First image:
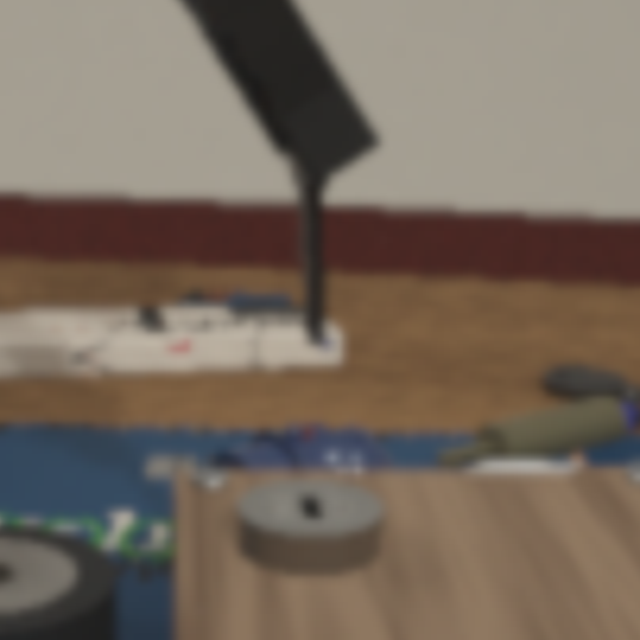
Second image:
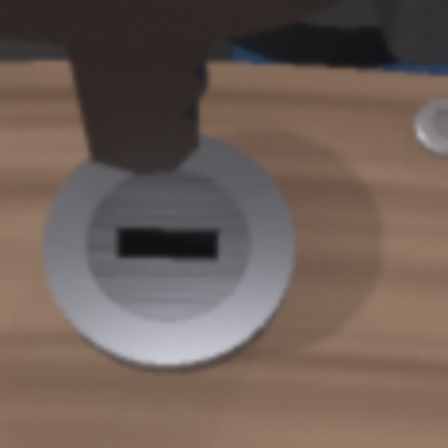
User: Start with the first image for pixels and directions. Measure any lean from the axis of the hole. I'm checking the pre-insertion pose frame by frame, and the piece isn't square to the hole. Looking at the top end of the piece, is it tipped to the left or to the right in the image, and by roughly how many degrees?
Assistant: To the left, about 4°
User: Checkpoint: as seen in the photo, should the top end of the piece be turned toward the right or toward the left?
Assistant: right
